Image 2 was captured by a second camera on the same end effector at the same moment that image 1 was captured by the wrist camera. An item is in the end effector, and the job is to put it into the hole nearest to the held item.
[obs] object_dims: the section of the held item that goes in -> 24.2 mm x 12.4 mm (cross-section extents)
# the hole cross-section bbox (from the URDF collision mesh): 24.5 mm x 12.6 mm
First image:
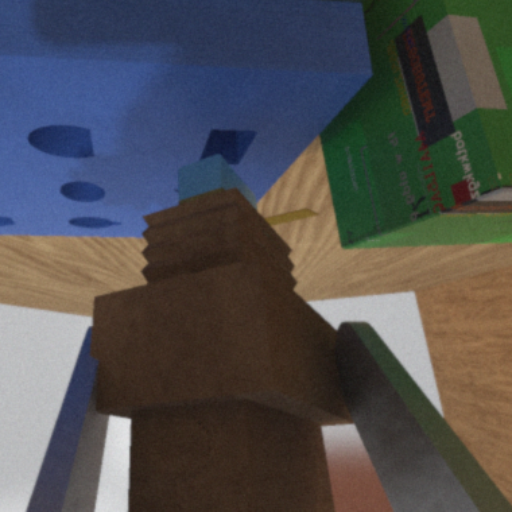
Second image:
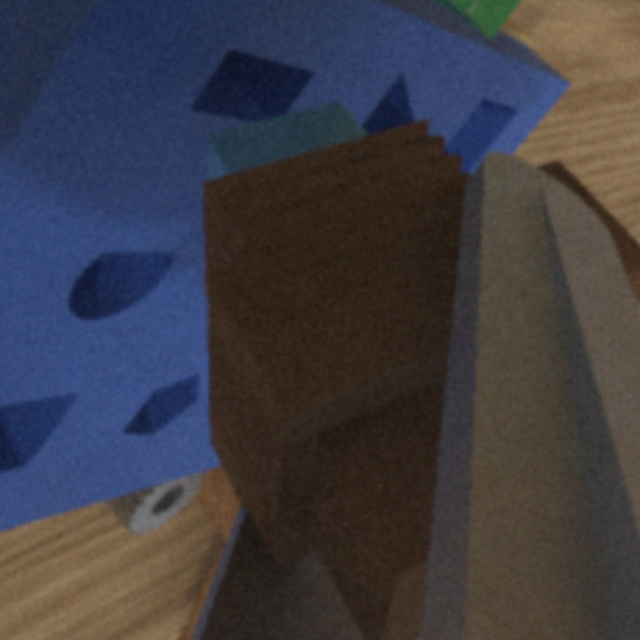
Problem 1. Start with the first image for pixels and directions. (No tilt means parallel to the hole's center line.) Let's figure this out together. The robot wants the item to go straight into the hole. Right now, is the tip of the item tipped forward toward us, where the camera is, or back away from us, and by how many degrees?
Back away from us, 13.8 degrees.
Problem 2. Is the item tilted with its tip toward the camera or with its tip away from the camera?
It's tilted 13.8° with its tip away from the camera.
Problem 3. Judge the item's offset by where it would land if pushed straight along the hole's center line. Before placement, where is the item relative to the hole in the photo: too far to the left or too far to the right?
It's too far to the left.
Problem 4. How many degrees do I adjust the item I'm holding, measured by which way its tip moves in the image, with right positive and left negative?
2.2°
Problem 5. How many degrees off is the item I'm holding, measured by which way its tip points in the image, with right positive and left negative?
-2.2°
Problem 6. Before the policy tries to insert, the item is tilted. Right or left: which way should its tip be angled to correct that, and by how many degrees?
Right, 2.2 degrees
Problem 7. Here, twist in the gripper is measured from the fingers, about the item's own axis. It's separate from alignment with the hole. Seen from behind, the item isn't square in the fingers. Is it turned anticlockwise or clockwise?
anticlockwise
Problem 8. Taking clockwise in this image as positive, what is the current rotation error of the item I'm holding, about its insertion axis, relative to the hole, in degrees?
-35.9°
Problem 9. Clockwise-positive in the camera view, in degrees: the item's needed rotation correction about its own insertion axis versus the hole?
35.9°
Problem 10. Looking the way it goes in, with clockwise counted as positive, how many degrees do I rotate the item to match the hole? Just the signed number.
+35.9
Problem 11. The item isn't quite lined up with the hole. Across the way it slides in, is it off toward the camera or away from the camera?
toward
